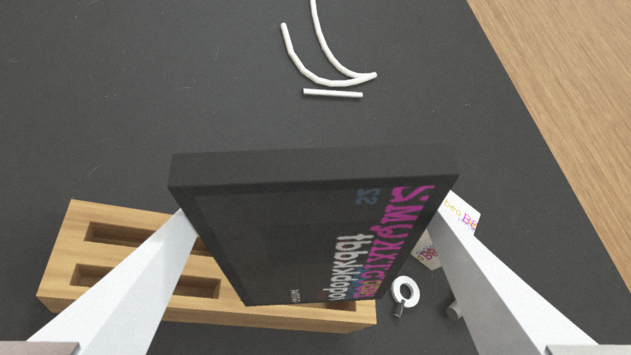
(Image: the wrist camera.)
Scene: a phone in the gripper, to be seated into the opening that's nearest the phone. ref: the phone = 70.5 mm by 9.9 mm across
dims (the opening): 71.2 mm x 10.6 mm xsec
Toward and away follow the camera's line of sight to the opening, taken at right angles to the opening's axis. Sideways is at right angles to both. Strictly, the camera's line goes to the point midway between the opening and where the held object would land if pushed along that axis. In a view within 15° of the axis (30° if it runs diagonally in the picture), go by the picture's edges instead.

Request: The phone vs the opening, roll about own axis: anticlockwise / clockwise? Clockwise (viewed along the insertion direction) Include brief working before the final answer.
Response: Across its leading end, its midline runs from (245, 297) to (379, 289)
Matched to the opening, that would run from (246, 293) to (380, 293)
So it's rolled about 3° anticlockwise
Answer: Anticlockwise

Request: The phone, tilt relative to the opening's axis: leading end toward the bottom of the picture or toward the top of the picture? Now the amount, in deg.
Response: Down, 12°

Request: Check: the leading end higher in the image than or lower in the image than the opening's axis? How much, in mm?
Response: Lower, 1.6 mm

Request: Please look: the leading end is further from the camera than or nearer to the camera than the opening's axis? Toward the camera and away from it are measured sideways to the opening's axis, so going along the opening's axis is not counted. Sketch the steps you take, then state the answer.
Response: Leading end at (313, 293), opening at (301, 297)
Gap along the axis ≈ 25.6 mm
Pushed straight in, it lands at (297, 303)
Its miss has a component of 6.8 px nearer to the camera
Scale that way ≈ 1.61 px/mm
Offset = 6.8 / 1.61 = 4.2 mm
Answer: Nearer

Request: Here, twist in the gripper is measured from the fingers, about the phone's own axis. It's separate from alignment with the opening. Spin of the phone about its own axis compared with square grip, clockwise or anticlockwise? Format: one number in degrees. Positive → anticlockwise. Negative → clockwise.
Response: 3

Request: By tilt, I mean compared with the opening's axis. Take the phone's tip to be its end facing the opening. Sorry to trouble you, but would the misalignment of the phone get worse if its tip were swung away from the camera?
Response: Yes

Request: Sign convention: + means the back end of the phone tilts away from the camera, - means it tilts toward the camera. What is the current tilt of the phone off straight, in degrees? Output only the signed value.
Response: -18

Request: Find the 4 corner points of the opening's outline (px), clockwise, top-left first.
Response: (242, 281), (355, 293), (356, 311), (240, 301)

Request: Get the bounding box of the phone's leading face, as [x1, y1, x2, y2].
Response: [245, 280, 381, 306]

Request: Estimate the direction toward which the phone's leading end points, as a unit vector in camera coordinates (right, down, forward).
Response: [-0.01, 0.51, 0.86]

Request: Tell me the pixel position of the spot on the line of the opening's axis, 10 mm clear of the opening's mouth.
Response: (307, 293)

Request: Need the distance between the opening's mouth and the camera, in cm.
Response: 23.6 cm

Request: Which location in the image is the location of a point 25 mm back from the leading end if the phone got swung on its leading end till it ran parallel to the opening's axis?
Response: (332, 281)
